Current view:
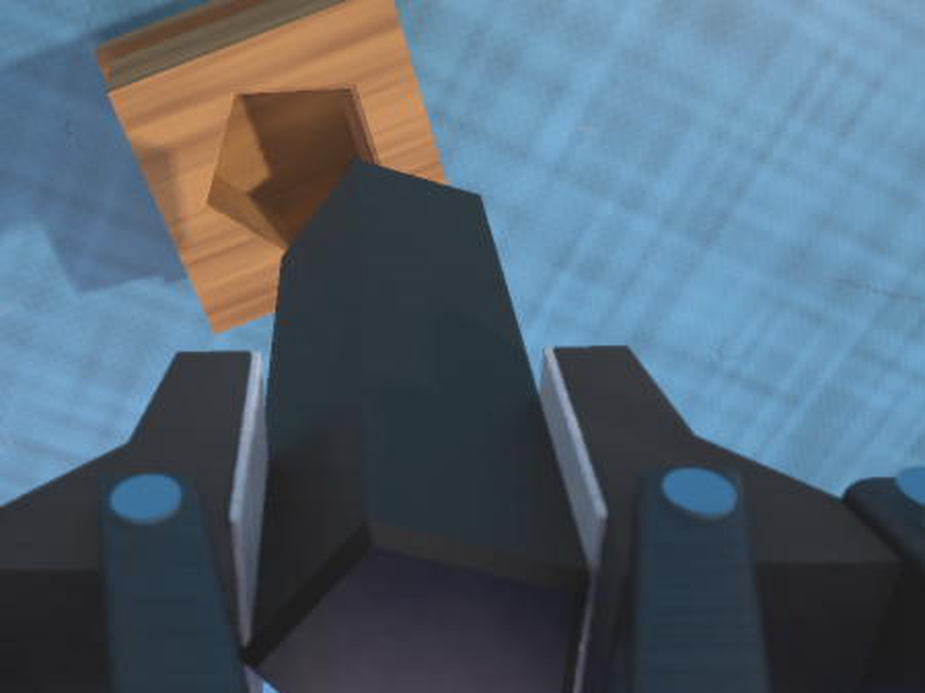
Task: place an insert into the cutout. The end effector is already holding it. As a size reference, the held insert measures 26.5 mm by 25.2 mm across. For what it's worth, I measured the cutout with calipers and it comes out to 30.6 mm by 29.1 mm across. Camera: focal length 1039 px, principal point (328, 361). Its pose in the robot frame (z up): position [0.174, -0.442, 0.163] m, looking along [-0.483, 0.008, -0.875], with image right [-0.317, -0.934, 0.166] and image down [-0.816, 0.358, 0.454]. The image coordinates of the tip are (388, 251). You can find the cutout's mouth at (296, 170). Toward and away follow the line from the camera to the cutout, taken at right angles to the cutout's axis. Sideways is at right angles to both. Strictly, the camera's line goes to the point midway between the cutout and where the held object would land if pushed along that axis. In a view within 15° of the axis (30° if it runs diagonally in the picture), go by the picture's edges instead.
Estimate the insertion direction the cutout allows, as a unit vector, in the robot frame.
[0.00, 0.00, -1.00]

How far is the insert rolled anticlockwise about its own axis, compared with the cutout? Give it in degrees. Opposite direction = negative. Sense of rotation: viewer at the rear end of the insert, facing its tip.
-17.1

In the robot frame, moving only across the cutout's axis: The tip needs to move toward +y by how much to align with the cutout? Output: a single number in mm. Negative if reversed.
6.4

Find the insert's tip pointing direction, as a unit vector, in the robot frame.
[0.02, -0.19, -0.98]

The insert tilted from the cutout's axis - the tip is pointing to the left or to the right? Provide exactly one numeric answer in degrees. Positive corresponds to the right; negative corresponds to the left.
11.0

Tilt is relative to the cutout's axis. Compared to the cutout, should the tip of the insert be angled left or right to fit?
Left.
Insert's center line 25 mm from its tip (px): (397, 351)
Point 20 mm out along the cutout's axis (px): (314, 210)
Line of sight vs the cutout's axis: 18.6°
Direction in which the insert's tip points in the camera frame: [0.01, -0.53, 0.85]
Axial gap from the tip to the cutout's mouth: 43.7 mm
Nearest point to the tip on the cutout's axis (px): (342, 269)
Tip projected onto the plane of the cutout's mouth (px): (331, 156)
